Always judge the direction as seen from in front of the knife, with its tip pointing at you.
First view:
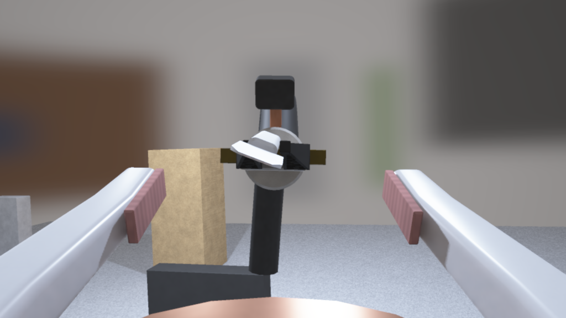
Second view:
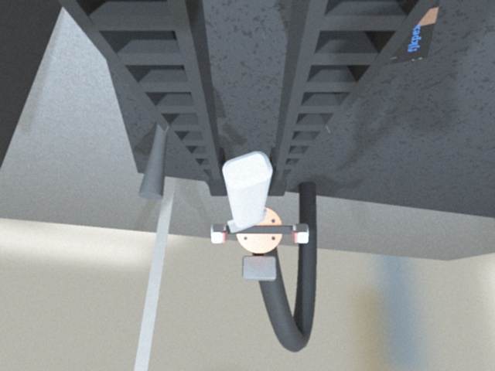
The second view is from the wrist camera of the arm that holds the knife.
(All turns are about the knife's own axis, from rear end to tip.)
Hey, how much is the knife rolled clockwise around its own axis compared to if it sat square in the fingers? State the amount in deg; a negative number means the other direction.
+20
